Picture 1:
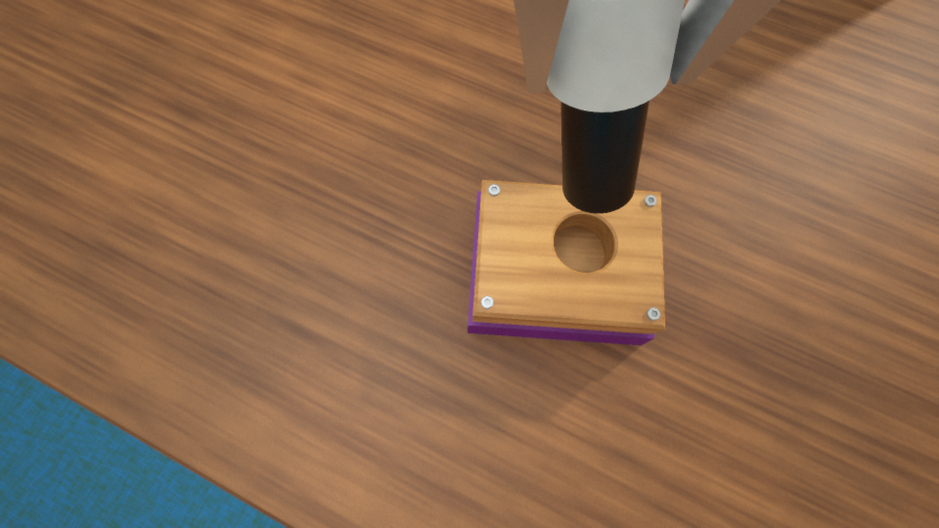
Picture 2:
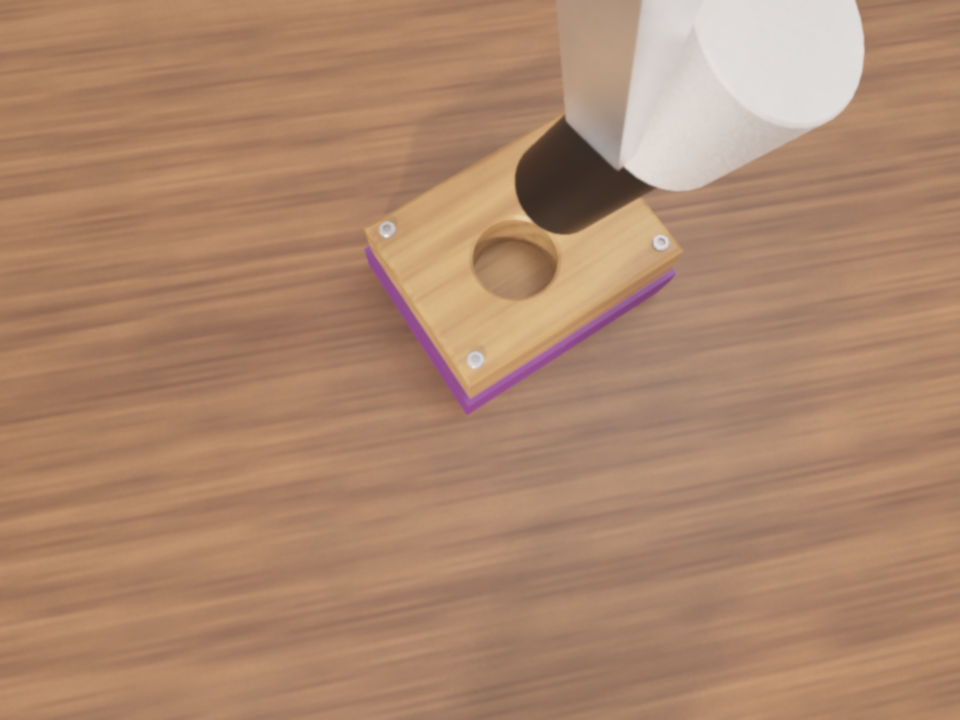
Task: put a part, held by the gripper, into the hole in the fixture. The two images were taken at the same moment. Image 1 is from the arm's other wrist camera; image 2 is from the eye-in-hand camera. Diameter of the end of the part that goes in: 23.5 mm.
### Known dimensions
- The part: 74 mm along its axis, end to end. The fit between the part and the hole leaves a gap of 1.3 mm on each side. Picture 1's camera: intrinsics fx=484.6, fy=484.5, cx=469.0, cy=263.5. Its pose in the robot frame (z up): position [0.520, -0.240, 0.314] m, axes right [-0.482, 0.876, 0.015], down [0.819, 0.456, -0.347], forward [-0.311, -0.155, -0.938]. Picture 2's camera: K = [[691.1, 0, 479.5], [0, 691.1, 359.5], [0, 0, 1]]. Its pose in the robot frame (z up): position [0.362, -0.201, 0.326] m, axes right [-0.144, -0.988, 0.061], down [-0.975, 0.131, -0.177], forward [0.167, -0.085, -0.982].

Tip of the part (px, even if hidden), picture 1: [597, 190]
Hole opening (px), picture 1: [584, 242]
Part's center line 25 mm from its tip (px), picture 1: [601, 133]
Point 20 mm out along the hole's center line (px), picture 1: [597, 226]
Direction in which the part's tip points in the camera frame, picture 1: [0.17, 0.55, 0.82]
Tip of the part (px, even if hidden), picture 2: [555, 189]
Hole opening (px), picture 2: [515, 257]
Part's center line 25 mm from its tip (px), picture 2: [608, 150]
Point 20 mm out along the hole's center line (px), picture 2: [519, 228]
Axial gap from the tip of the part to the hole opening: 42.6 mm
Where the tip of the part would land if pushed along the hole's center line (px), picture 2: [539, 259]
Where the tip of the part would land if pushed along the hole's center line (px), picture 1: [571, 230]

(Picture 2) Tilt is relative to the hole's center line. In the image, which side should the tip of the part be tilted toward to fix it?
Right

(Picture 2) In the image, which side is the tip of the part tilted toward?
Left

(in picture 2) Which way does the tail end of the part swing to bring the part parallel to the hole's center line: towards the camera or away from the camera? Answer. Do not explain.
Away

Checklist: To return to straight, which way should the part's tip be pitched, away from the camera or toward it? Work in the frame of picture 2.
The tip should be pitched 5° toward the camera.
